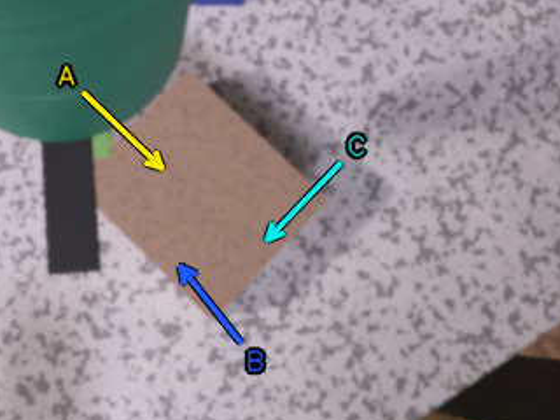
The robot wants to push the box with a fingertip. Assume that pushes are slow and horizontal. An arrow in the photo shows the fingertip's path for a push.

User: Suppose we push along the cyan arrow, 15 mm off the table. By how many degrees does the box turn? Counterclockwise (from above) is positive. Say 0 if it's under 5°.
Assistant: -30
